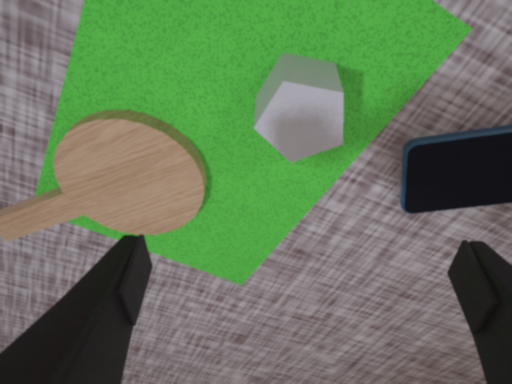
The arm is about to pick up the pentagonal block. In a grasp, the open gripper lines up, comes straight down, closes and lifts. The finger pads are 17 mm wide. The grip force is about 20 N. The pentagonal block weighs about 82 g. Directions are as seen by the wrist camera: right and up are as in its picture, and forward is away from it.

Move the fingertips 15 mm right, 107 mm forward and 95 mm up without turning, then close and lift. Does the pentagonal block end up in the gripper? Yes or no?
Yes

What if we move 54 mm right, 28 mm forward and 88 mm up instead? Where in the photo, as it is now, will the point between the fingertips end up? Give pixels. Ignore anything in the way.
(422, 28)

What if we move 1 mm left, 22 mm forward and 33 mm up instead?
(291, 161)
